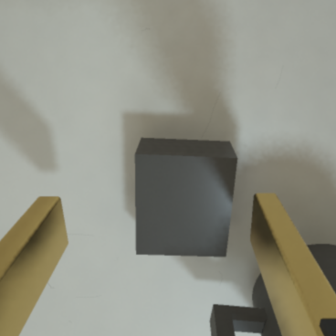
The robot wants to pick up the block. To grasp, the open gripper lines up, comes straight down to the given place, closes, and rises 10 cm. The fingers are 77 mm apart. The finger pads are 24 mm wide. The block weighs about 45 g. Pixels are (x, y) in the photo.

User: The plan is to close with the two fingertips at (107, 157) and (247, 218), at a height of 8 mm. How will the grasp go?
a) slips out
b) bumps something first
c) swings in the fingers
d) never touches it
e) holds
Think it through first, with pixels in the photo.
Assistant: Way in: clear.
The fingers overlap it by 14 mm from their tips.
Width at the pads: 55 mm
Once gripped, the pads press on it about 5° from head-on.
Weight: about 45 g
Center of mass: (183, 197), 2 mm horizontally from the middle of where it's gripped
The pads can hold that.
Answer: e
